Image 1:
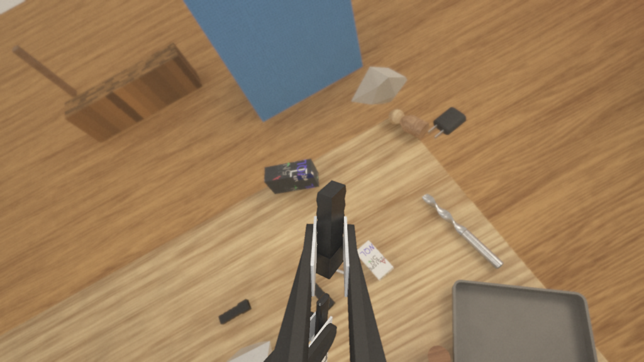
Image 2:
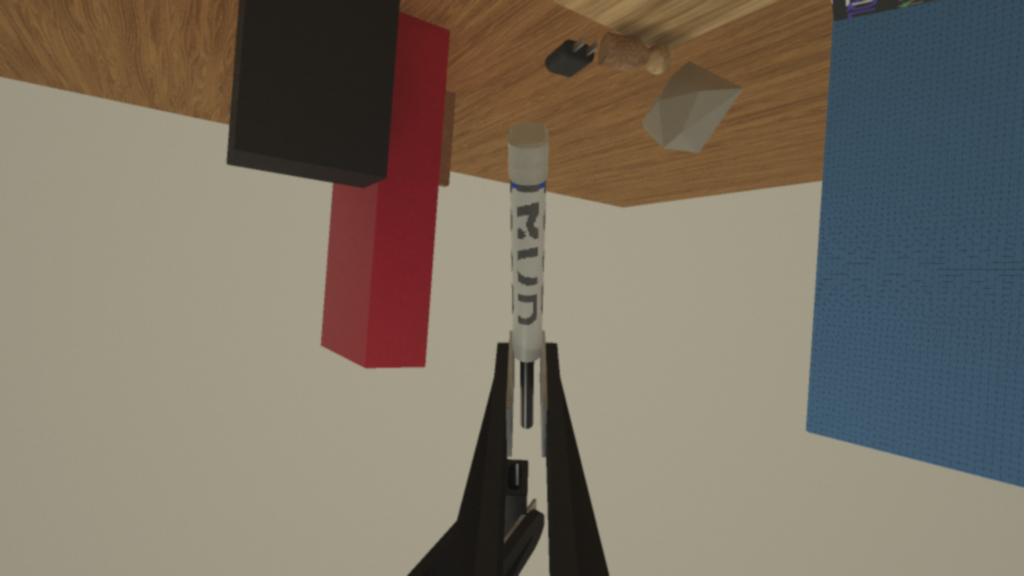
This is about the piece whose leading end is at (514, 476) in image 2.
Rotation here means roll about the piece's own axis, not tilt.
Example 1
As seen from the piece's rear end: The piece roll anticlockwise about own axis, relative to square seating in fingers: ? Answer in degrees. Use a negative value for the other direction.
-30.3
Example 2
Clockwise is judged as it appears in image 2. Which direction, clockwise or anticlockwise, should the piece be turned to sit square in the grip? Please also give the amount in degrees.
30.3 degrees clockwise
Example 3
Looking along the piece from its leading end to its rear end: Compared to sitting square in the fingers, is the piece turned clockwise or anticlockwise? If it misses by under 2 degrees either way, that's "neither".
anticlockwise
